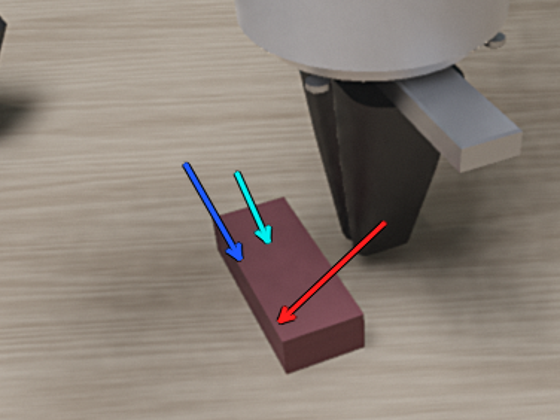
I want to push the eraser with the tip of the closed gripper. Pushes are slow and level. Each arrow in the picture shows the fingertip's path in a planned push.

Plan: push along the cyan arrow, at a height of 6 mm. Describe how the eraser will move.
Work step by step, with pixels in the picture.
The push goes from (237, 173) to (267, 240).
In the picture, it goes mostly down.
The center of mass is at (285, 279).
The push's line passes through the center of mass.
Pushing down, through the center of mass, slides it with almost no turn.
Answer: It slides along with almost no turn.
